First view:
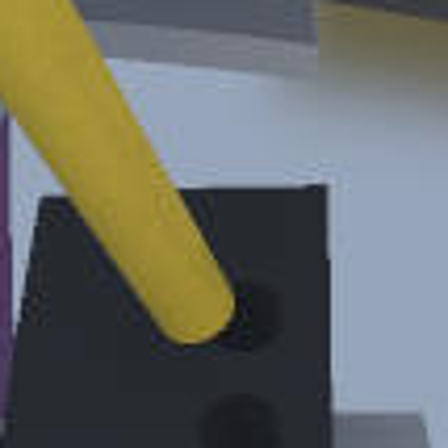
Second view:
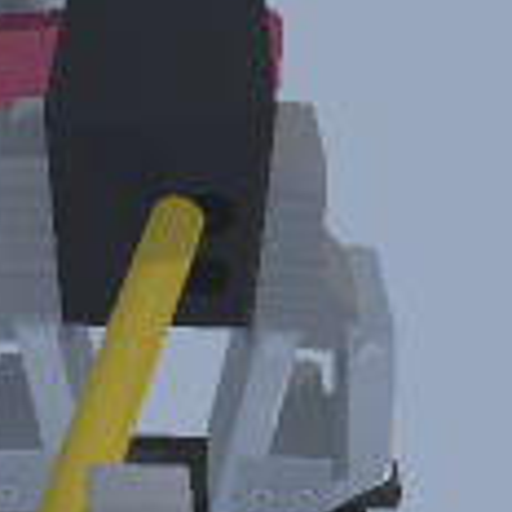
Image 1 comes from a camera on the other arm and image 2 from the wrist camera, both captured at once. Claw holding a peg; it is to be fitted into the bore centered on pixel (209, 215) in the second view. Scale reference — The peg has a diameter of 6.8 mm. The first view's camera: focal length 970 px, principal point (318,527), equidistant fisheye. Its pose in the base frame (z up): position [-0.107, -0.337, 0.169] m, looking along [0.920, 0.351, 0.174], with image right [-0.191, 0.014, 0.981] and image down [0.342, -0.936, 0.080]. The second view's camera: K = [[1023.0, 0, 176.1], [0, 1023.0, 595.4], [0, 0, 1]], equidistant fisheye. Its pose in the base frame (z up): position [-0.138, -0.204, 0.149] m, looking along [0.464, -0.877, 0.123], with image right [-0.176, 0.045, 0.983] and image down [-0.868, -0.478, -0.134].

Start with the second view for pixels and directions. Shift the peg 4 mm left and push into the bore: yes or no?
No. That move goes the wrong way. Tilt the peg's rear end 13 deg right, pivoting on its tip. Move the peg 4 mm right. Then push it straight in.
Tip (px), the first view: (196,308)
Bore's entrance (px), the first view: (243,315)
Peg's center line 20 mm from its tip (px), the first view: (103,161)
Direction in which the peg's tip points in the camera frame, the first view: [0.22, 0.33, 0.92]
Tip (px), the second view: (178,217)
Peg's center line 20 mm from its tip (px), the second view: (139,323)
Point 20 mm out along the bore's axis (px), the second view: (209,323)
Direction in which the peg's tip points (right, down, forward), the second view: [0.23, -0.86, 0.46]
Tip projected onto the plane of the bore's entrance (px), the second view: (178,212)
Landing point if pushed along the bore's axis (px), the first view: (197,314)
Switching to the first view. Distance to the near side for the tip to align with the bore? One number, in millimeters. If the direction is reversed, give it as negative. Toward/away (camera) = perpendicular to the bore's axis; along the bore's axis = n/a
+1
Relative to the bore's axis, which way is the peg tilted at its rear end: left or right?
Left
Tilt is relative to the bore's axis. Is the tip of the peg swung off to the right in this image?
Yes.
